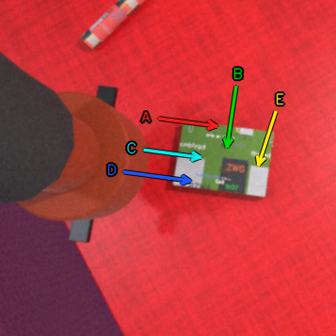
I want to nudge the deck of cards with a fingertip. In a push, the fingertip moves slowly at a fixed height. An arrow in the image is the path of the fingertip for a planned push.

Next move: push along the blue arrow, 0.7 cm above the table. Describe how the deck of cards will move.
It slides, and turns counterclockwise by about 10° (seen from above).
